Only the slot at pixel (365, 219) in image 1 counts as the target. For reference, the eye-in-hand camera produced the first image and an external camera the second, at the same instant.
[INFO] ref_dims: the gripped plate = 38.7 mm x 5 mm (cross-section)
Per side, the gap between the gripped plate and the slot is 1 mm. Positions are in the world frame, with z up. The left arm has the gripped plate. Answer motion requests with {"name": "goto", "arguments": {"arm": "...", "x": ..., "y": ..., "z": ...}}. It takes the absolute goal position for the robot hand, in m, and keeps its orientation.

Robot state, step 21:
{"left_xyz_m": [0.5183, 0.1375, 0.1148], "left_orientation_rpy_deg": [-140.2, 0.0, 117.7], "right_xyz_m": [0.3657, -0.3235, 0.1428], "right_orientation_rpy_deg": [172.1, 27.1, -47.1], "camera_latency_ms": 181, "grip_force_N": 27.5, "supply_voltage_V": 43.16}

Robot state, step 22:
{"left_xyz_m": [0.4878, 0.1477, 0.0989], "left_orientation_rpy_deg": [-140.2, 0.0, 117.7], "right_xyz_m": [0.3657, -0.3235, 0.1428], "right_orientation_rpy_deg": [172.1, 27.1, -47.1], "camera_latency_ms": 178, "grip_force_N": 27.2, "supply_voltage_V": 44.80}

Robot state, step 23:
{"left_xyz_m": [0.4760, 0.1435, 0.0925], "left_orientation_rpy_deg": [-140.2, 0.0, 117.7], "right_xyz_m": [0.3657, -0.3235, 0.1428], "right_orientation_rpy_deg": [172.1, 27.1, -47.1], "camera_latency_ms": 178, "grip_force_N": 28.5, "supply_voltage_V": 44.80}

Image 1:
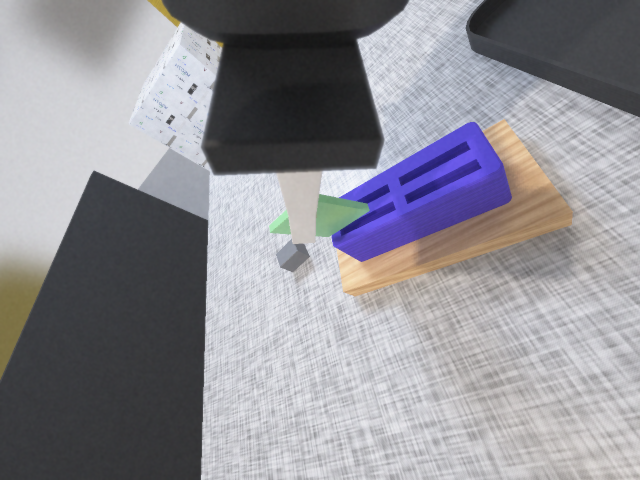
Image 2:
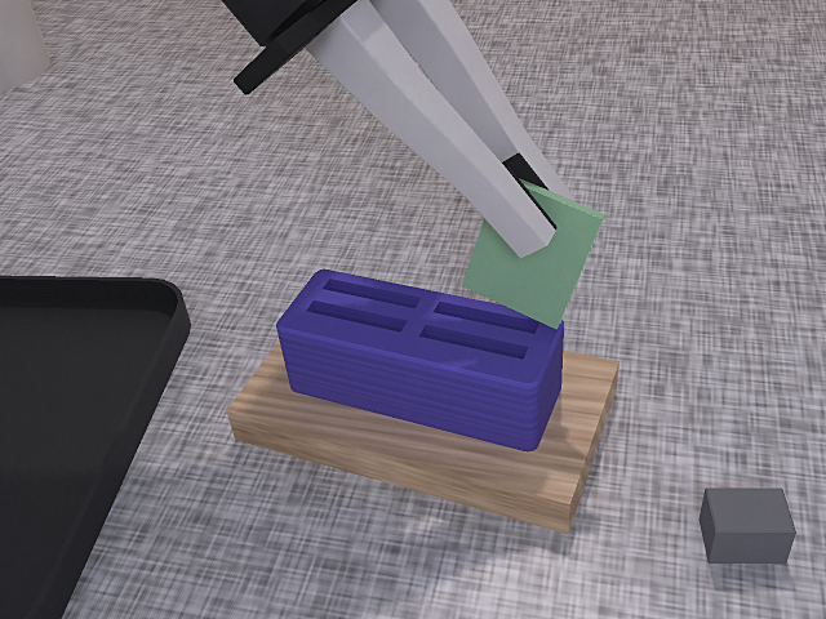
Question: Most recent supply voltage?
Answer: 44.80 V
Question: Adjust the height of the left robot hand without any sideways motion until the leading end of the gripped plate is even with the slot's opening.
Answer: {"name": "goto", "arguments": {"arm": "left", "x": 0.4760, "y": 0.1435, "z": 0.0845}}
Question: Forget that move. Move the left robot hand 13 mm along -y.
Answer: {"name": "goto", "arguments": {"arm": "left", "x": 0.4760, "y": 0.1305, "z": 0.0925}}
